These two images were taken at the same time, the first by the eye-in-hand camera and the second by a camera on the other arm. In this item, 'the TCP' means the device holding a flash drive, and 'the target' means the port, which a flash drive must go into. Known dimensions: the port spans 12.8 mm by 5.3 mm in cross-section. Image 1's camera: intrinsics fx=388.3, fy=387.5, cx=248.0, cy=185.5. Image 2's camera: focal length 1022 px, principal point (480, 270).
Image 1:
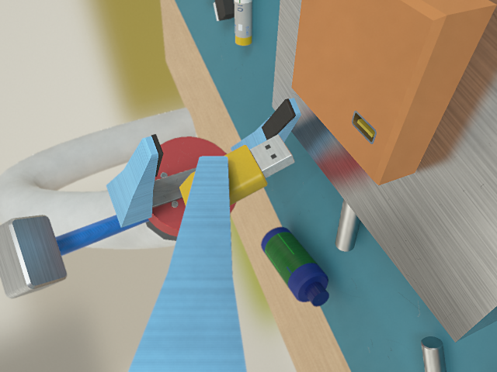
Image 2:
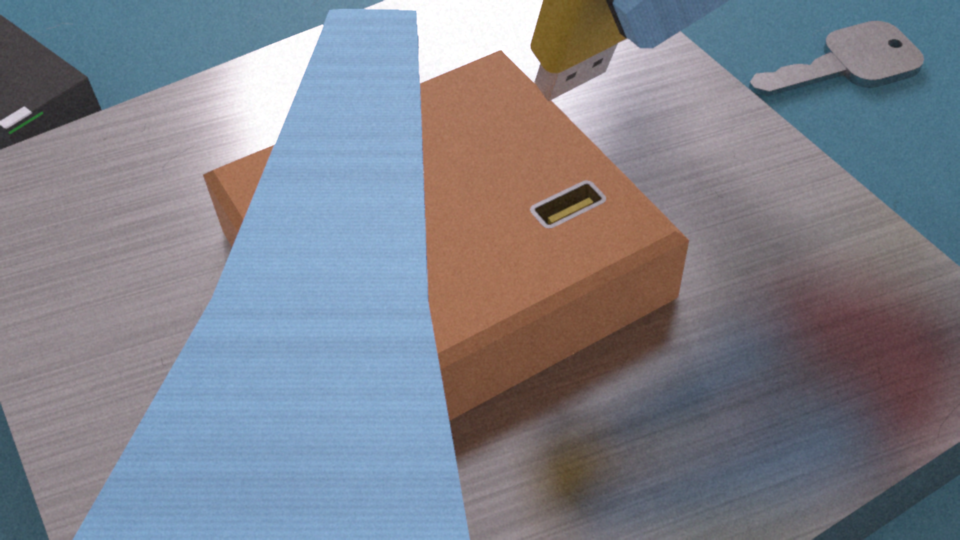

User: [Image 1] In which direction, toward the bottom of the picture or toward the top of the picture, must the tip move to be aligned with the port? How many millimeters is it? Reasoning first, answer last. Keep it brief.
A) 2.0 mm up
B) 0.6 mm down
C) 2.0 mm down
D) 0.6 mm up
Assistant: Tip at (286, 147), port at (363, 127)
Gap along the axis ≈ 32.2 mm
Pushed straight in, it lands at (362, 125)
Its miss has a component of 1.7 px toward the top of the picture
Scale that way ≈ 2.64 px/mm
Offset = 1.7 / 2.64 = 0.6 mm
=> B
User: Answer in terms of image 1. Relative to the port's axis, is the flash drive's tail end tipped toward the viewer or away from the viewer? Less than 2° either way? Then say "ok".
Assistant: Away
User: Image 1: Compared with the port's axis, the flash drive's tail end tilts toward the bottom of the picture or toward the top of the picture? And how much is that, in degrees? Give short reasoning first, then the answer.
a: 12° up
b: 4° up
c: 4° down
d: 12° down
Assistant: Tip at (286, 147)
30 mm back along its center line: (212, 187)
If it were straight, that would be at (206, 171)
The difference has a component of 17.9 px toward the bottom of the picture
At about 2.88 px/mm, that's 17.9 / 2.88 = 6.2 mm
Its tail end leans asin(6.2 / 30) = 12° that way, so its tip points toward the top of the picture
=> d
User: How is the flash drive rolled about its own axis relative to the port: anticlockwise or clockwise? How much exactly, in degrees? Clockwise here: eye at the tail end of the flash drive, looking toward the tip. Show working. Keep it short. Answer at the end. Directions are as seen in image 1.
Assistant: Across its tip, its midline runs from (279, 137) to (293, 158)
Matched to the port, that would run from (279, 137) to (293, 159)
So it's rolled about 2° anticlockwise
=> Anticlockwise, 2°
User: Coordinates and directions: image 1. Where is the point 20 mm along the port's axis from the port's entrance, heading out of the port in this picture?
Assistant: (317, 140)
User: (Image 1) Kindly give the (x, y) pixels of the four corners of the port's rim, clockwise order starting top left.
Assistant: (355, 111), (375, 131), (371, 142), (352, 122)
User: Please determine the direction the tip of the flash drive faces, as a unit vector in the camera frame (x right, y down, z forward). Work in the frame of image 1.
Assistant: [0.88, -0.47, -0.03]
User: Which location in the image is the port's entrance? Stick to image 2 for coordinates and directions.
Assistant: (568, 204)
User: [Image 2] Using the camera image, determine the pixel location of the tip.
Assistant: (570, 77)
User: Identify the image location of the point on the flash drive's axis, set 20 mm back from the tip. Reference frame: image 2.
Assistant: (595, 8)
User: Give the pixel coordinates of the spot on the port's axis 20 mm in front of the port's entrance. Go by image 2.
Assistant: (571, 127)
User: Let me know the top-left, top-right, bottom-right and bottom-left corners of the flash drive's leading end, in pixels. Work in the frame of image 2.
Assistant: (533, 81), (591, 52), (606, 72), (547, 102)
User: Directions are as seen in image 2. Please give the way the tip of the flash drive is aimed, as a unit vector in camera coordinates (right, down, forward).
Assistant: [-0.11, 0.34, 0.93]
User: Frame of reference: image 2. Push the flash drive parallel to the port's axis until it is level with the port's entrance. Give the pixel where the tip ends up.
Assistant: (564, 206)
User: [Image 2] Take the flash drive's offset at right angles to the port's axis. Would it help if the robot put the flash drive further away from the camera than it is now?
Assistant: Yes
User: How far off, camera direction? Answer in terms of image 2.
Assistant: 0.7 mm too close to the camera.
